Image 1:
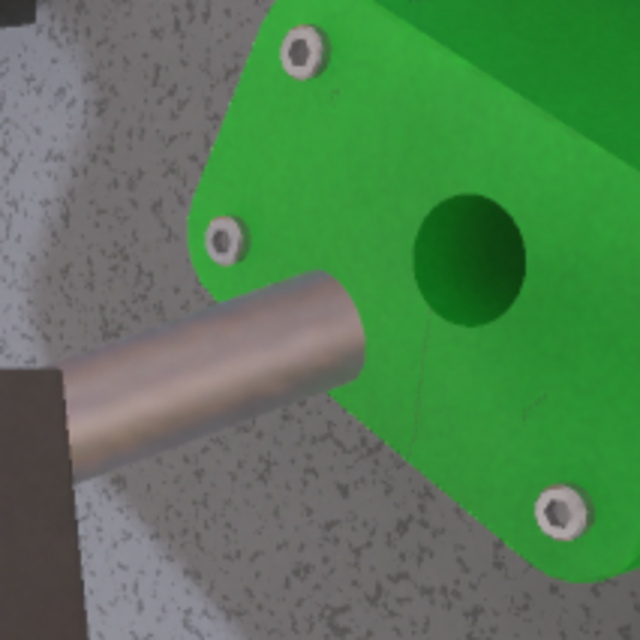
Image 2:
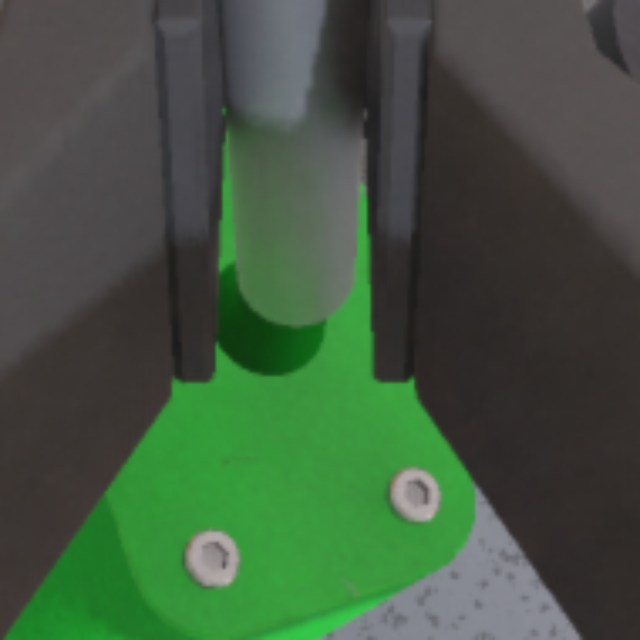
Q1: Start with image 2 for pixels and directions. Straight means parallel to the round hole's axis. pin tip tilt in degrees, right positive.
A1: 20

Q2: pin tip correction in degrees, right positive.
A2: -20

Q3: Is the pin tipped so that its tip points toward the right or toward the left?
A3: Its tip points toward the right.

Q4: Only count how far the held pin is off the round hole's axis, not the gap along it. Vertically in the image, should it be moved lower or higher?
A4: Higher

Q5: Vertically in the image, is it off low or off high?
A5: Low

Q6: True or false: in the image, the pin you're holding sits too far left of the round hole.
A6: True

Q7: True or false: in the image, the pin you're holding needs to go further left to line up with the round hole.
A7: False
